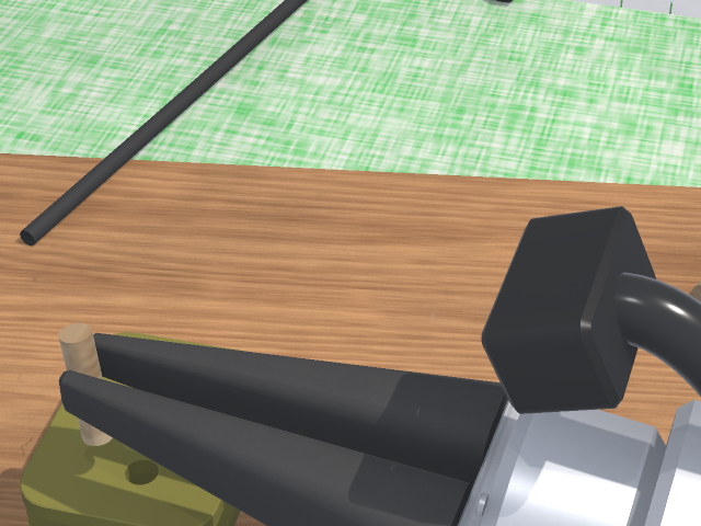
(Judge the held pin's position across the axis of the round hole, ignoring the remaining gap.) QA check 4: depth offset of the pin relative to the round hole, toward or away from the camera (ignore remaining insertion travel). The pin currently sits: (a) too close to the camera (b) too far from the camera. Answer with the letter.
b
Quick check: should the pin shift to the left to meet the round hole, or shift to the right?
It should shift to the right.
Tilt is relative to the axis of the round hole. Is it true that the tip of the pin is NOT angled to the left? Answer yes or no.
yes
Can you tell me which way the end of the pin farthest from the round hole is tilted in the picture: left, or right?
Left
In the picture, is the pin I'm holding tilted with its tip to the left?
No
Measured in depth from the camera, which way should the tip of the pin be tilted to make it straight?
Away from the camera
